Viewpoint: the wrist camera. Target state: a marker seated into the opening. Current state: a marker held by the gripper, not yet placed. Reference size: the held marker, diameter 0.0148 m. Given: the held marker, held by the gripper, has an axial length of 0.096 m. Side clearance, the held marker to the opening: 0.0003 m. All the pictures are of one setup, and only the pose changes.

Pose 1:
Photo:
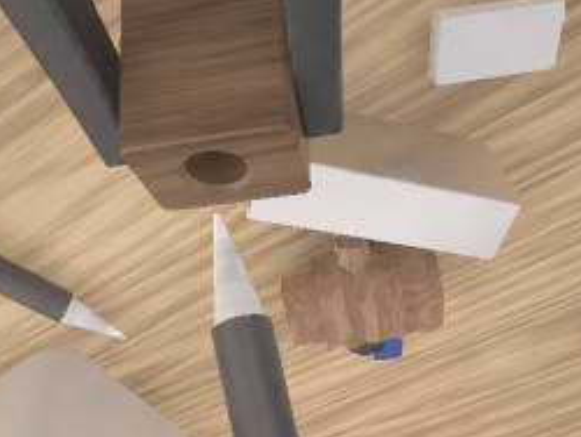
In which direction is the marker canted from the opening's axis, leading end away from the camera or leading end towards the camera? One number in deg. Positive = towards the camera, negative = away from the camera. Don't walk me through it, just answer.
-3.2
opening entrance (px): (216, 173)

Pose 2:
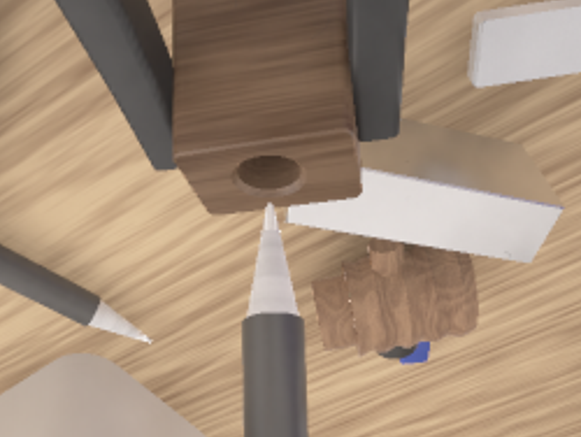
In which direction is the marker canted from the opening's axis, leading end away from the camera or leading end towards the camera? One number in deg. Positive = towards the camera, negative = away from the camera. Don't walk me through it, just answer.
0.0
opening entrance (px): (269, 177)

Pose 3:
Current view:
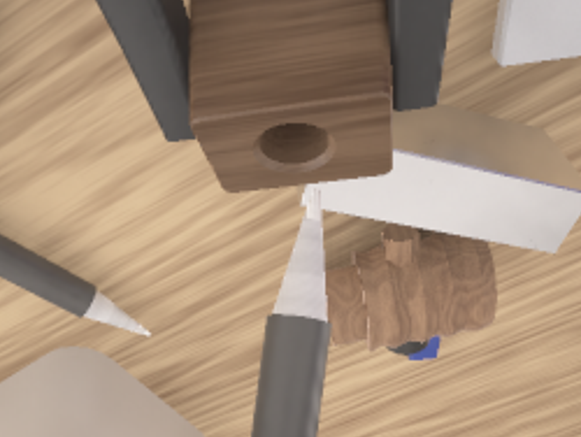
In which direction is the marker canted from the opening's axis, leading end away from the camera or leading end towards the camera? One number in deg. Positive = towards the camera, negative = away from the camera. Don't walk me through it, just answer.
9.6
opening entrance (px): (294, 149)

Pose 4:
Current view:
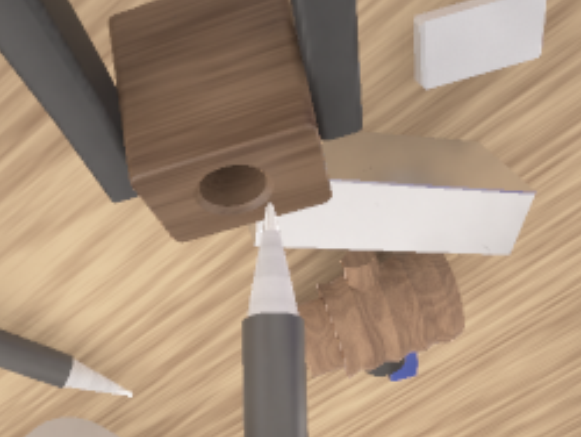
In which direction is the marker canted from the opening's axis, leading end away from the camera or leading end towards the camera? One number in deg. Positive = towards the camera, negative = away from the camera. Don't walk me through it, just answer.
4.1
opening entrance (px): (234, 191)

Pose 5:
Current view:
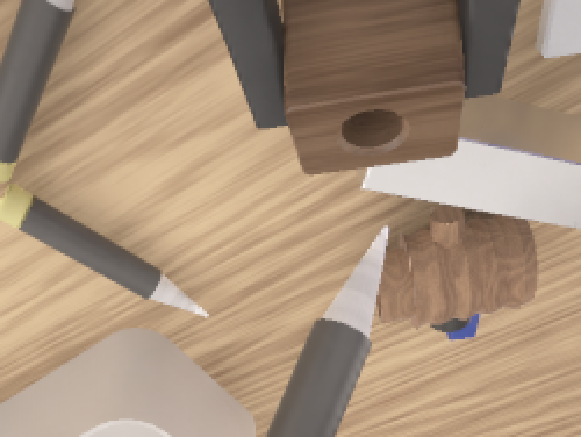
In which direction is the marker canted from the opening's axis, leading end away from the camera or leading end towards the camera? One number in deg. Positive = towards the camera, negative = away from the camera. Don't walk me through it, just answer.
-6.6
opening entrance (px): (372, 134)

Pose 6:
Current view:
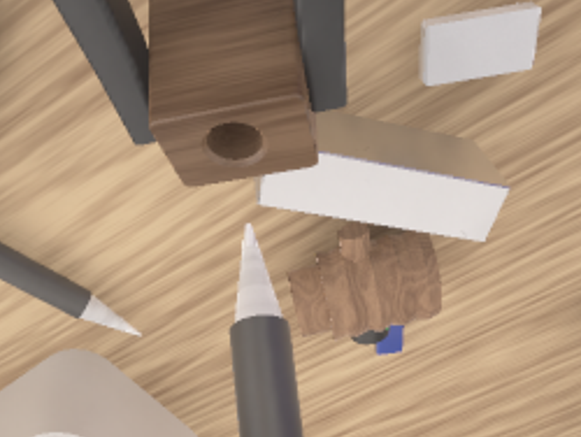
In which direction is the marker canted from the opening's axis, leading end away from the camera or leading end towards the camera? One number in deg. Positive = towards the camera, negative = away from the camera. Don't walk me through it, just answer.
-4.3
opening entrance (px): (235, 146)

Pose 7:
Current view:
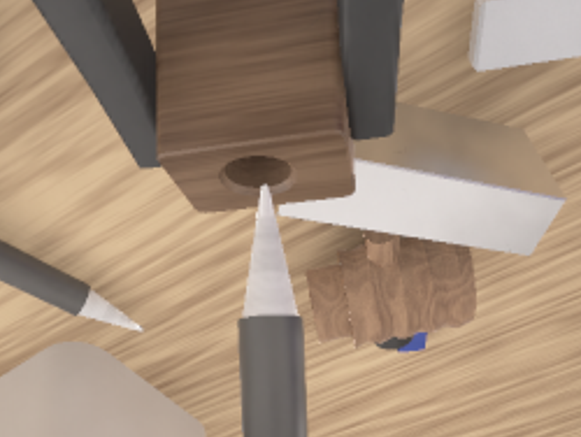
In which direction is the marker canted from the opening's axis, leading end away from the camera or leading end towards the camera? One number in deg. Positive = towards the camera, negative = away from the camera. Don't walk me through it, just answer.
7.3
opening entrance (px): (258, 177)

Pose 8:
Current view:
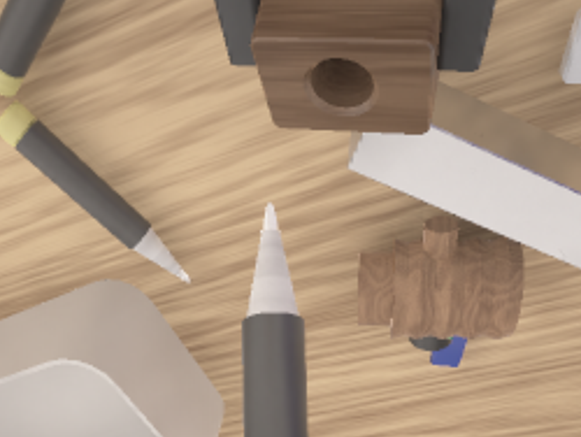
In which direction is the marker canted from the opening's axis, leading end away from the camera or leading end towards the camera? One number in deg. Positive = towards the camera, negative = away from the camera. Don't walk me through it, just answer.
1.3
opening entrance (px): (340, 89)
